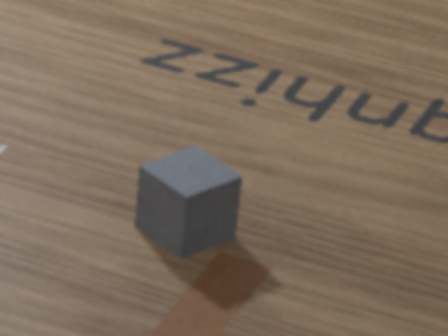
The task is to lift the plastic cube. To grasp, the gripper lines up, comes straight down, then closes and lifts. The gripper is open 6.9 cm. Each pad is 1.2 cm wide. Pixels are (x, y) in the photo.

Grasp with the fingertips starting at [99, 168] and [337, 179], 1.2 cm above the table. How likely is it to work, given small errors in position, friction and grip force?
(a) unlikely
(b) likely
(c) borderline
a
